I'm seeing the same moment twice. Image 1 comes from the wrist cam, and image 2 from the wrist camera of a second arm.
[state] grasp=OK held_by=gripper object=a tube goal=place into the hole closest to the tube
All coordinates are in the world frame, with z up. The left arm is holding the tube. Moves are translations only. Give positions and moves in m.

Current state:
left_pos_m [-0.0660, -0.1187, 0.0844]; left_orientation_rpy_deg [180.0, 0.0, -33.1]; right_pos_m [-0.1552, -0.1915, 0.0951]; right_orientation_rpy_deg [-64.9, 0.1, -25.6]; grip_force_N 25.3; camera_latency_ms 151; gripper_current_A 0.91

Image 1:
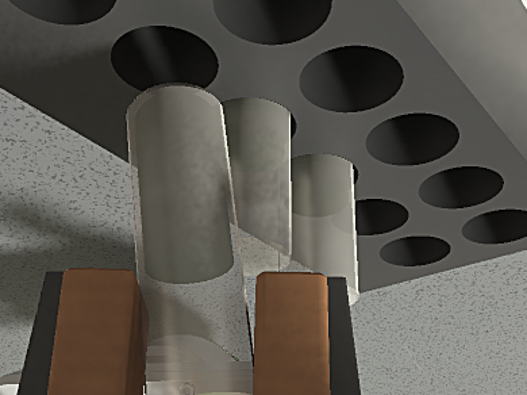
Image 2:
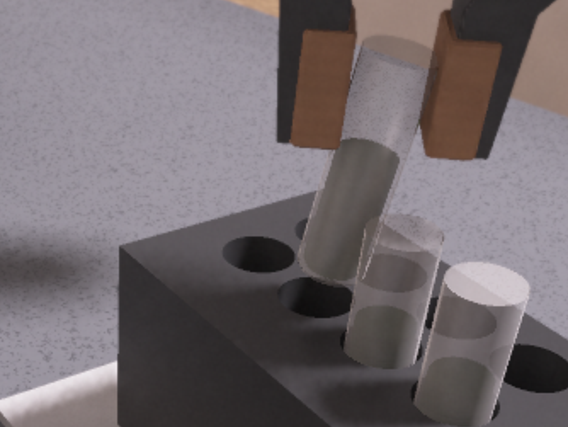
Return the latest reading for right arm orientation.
[-64.9, 0.1, -25.6]

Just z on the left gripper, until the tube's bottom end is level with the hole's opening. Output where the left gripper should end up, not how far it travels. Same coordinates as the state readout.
[-0.0660, -0.1187, 0.0774]

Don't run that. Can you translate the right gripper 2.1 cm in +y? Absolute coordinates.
[-0.1552, -0.1705, 0.0951]
